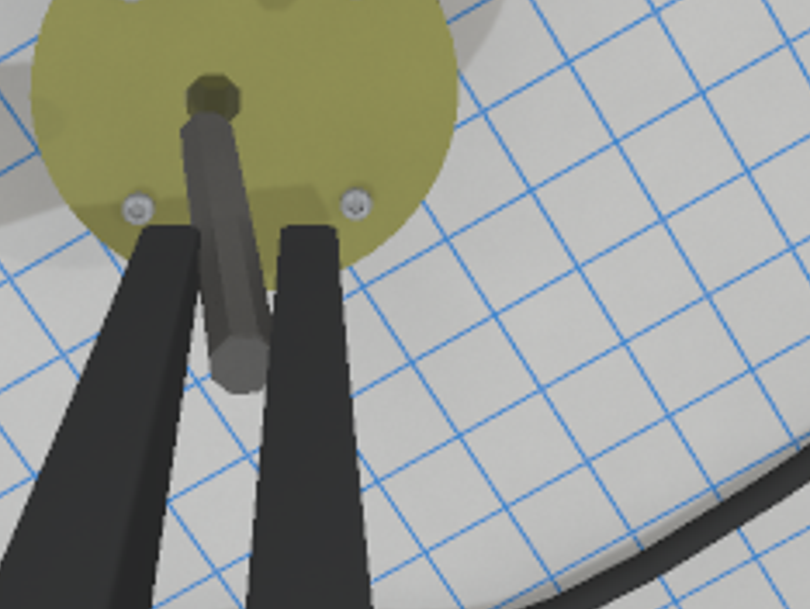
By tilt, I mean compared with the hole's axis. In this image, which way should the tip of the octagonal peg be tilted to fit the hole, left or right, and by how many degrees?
Right, 5.8 degrees
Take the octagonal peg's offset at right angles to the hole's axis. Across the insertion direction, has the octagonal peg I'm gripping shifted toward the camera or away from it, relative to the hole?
It has shifted toward the camera.
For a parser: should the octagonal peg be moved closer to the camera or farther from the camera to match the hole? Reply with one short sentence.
It should be moved farther from the camera.
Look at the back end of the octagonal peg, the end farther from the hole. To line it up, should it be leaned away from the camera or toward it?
Toward it
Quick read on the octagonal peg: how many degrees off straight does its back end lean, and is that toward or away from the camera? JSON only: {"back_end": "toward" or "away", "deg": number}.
{"back_end": "away", "deg": 3.4}
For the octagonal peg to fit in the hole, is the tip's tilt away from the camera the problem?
No
